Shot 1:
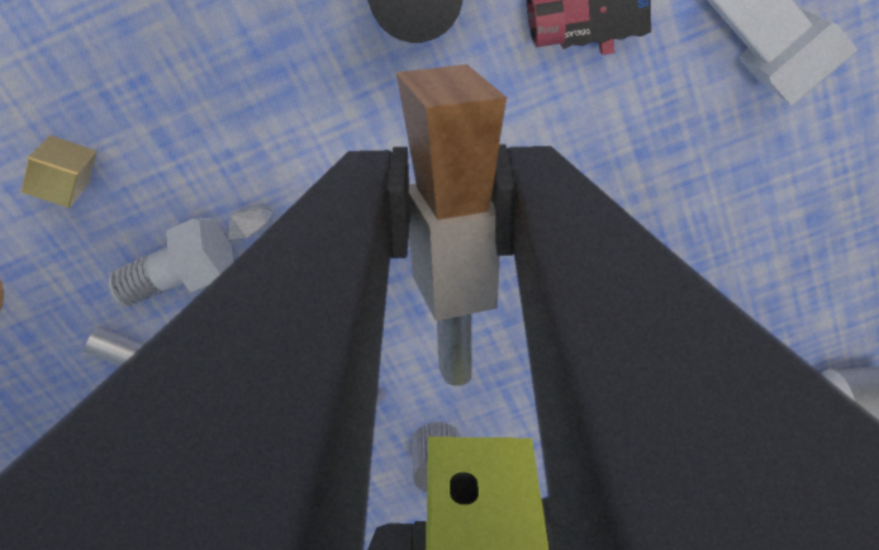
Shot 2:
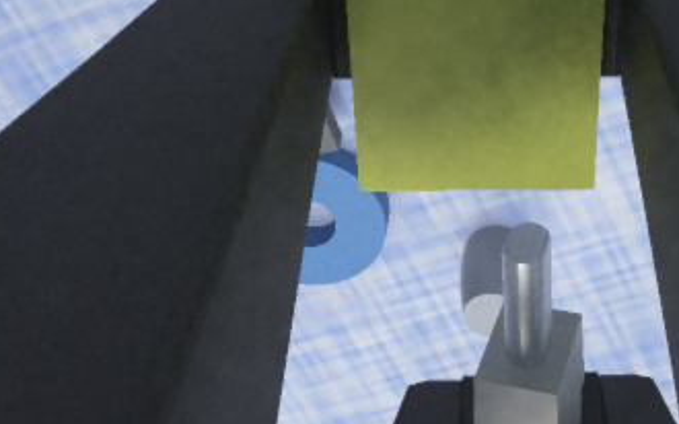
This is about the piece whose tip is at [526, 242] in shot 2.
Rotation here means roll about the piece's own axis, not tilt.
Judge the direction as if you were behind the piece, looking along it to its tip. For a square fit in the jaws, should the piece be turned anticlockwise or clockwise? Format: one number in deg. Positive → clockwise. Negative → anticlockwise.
17

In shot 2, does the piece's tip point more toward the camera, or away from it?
toward

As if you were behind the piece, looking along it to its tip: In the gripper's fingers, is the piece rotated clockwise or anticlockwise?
anticlockwise

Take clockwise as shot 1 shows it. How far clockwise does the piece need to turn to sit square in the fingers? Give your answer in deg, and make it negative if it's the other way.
17

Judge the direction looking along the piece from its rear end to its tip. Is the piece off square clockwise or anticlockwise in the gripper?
anticlockwise
